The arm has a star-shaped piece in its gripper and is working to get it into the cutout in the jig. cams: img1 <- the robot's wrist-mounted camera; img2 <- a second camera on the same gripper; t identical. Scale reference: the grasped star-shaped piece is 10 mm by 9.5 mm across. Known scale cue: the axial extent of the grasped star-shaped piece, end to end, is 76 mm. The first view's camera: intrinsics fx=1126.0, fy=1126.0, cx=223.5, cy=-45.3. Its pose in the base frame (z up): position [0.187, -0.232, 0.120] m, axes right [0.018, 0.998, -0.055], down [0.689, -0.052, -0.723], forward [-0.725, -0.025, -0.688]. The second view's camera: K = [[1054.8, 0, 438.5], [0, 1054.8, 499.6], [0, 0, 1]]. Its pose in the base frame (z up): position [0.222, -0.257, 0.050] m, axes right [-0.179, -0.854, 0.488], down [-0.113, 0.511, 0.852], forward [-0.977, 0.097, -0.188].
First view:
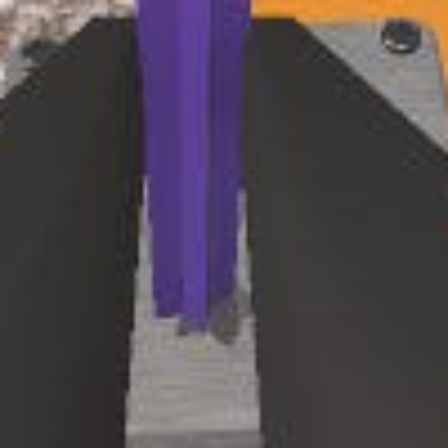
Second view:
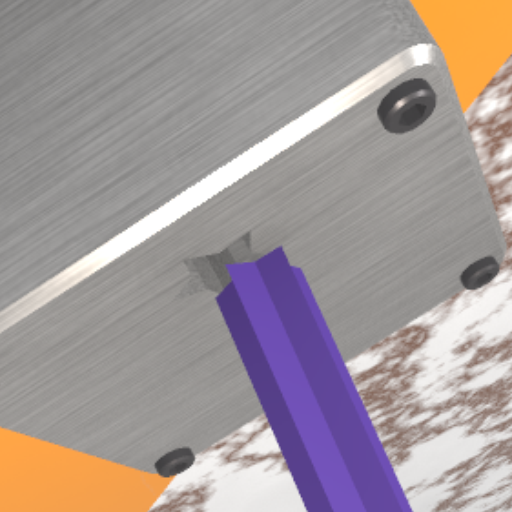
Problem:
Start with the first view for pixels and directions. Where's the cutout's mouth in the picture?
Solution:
[217, 305]
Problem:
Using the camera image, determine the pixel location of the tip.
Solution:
[190, 293]
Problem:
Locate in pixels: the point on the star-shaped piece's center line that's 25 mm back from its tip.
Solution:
[190, 184]
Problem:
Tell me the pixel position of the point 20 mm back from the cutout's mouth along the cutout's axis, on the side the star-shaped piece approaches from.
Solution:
[206, 211]
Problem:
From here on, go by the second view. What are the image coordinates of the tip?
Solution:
[257, 275]
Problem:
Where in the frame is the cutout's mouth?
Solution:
[222, 269]
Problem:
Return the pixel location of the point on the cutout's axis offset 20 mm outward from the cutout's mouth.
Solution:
[308, 423]
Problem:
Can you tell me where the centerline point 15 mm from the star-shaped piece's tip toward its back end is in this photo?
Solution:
[309, 393]
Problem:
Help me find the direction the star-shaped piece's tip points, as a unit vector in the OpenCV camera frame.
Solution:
[-0.41, -0.88, 0.25]
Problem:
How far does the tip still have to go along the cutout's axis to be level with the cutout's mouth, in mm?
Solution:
2.7 mm
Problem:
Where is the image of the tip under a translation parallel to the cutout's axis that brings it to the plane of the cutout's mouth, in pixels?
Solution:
[245, 255]
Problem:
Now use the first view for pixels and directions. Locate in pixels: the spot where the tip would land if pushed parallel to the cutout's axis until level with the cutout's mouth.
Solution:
[192, 305]
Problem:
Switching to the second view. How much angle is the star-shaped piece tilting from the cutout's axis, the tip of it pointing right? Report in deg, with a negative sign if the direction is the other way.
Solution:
+5
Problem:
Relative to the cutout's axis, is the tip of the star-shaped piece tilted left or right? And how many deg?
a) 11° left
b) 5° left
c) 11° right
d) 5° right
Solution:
d
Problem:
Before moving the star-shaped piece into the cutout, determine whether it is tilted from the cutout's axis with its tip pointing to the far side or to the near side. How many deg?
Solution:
4° to the far side
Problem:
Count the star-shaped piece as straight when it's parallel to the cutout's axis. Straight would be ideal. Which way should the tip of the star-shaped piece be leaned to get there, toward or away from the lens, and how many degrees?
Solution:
Toward the lens, 4°
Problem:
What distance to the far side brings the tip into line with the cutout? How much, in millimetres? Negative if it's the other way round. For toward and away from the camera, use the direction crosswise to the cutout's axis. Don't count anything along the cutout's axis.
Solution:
+0.4
